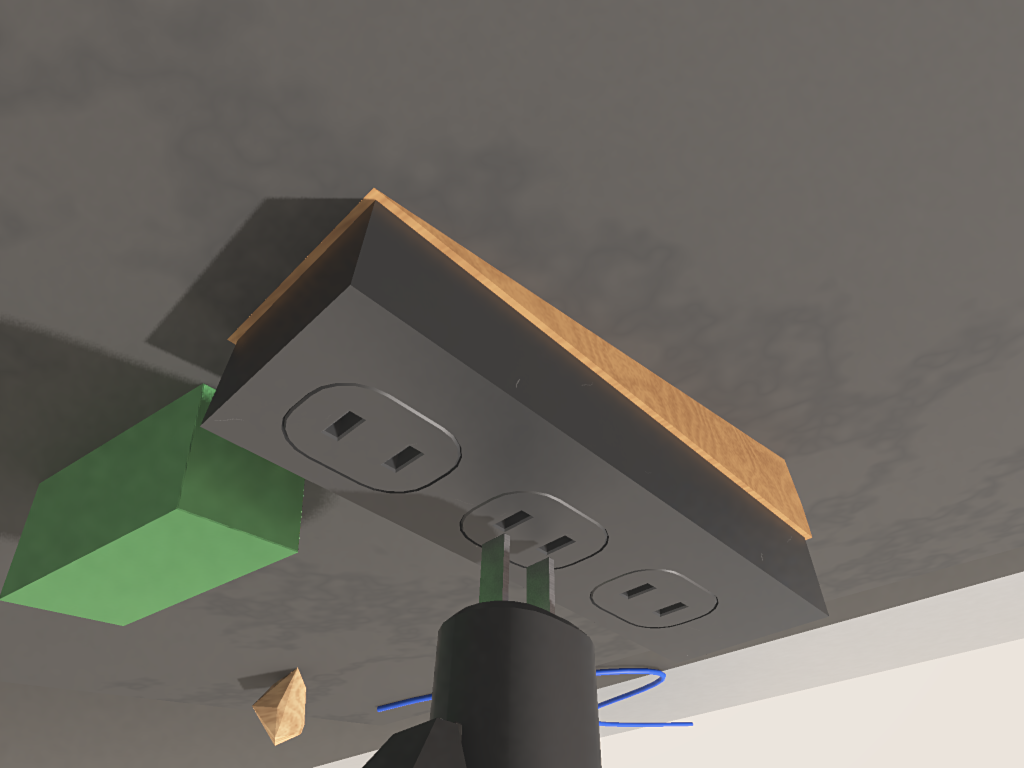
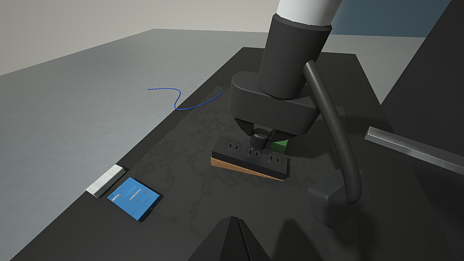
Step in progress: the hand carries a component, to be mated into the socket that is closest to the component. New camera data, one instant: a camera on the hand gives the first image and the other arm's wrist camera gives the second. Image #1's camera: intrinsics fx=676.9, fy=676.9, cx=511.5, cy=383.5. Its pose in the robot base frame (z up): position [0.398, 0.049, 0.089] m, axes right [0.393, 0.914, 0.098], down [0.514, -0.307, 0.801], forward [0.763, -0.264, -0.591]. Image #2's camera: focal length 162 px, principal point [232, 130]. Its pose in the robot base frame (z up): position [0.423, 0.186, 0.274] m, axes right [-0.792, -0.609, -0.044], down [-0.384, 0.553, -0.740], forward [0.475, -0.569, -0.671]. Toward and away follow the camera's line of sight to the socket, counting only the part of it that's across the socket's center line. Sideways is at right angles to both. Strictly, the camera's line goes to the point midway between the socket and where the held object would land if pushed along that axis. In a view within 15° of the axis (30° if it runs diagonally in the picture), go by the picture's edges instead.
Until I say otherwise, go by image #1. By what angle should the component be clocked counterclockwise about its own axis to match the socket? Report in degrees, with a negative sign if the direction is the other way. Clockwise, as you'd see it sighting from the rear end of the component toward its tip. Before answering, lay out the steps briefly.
Across its tip, its midline runs from [507, 555] to [529, 545]
Matched to the socket, that would run from [507, 555] to [529, 545]
So it's rolled about 0°
So: 0
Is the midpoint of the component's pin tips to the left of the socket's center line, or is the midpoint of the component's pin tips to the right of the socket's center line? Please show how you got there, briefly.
Tip at [518, 550], socket at [534, 533]
Gap along the axis ≈ 3.3 mm
Pushed straight in, it lands at [518, 536]
Its miss has a component of 15.9 px left
Scale that way ≈ 4.89 px/mm
Offset = 15.9 / 4.89 = 3.3 mm
So: left
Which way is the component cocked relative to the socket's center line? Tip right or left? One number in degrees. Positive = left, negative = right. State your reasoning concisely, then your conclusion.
Tip at [518, 550]
30 mm back along its center line: [516, 707]
If it were straight, that would be at [516, 707]
The difference has a component of 0.0 px right
At about 5.84 px/mm, that's 0.0 / 5.84 = 0.0 mm
Its rear end leans asin(0.0 / 30) = 0° that way
So: 0
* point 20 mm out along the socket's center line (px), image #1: [534, 629]
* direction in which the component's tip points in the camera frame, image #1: [0.02, -0.73, 0.69]
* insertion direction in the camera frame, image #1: [0.02, -0.73, 0.69]
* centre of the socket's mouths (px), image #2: [253, 152]
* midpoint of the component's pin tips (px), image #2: [255, 150]
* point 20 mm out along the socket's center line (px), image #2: [256, 145]
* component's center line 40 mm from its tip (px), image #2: [260, 136]
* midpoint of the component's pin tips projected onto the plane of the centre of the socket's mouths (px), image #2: [255, 151]
